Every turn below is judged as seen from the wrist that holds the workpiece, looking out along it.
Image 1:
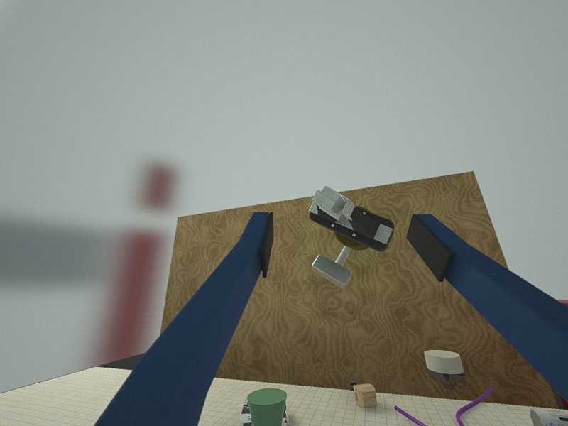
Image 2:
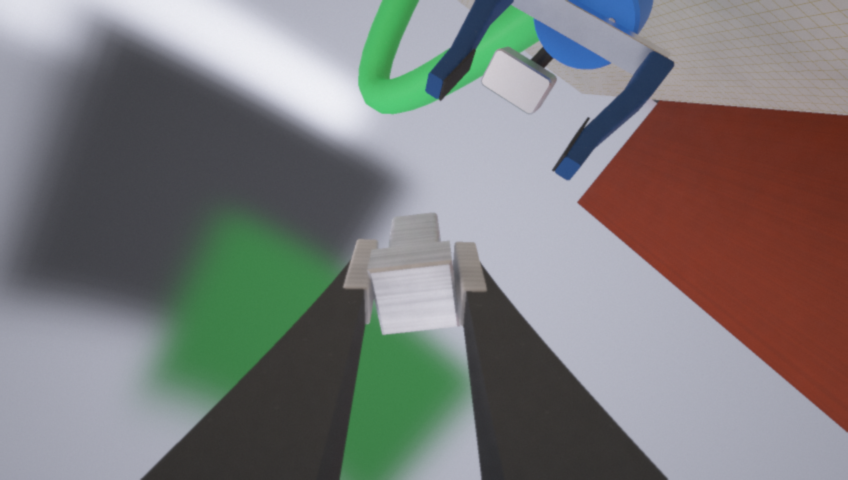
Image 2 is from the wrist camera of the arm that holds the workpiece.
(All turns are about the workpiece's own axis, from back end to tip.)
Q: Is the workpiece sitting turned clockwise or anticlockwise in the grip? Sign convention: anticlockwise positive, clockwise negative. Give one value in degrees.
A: 9
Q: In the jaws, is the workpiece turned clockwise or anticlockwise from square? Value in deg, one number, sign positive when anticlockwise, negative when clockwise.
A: 9
